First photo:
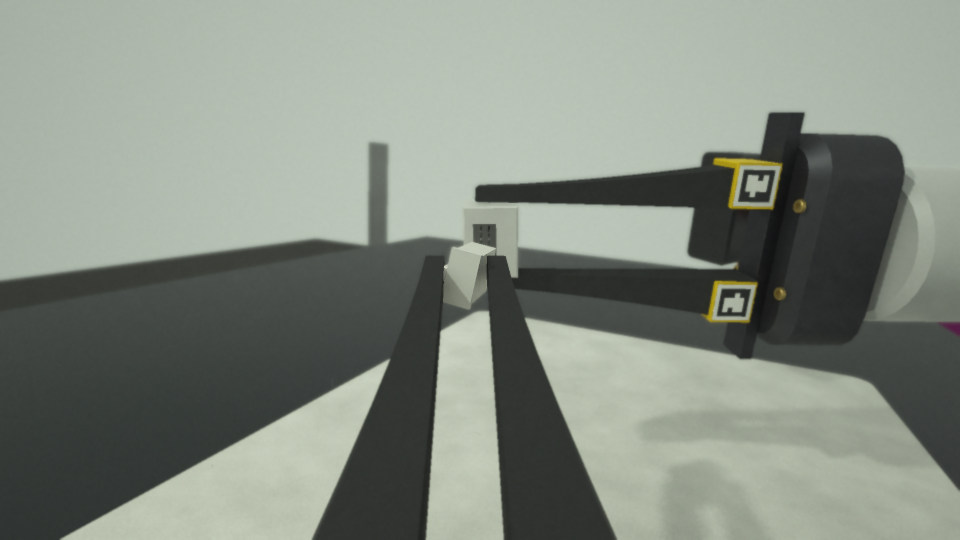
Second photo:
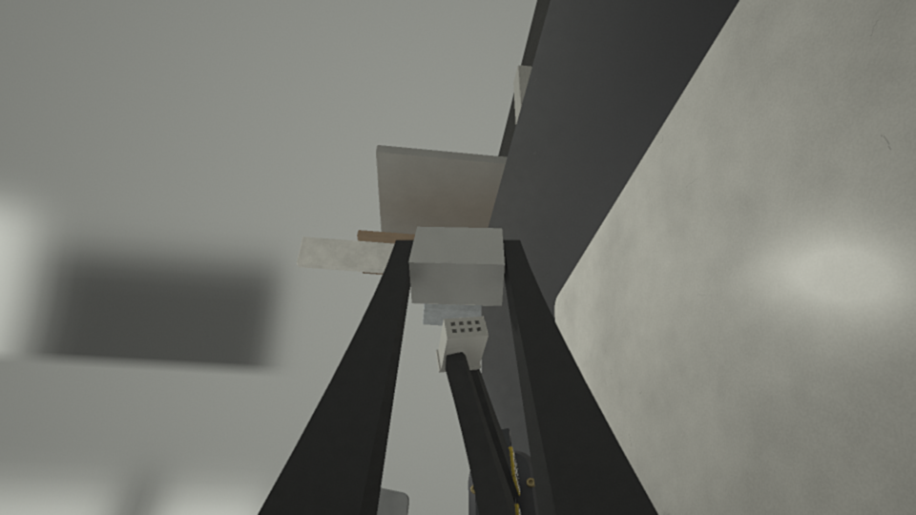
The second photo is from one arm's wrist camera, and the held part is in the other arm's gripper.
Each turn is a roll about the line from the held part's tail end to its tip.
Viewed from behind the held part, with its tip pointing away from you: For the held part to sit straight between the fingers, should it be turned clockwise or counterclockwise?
Counterclockwise
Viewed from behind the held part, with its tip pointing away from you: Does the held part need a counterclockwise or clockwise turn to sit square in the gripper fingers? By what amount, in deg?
13° counterclockwise
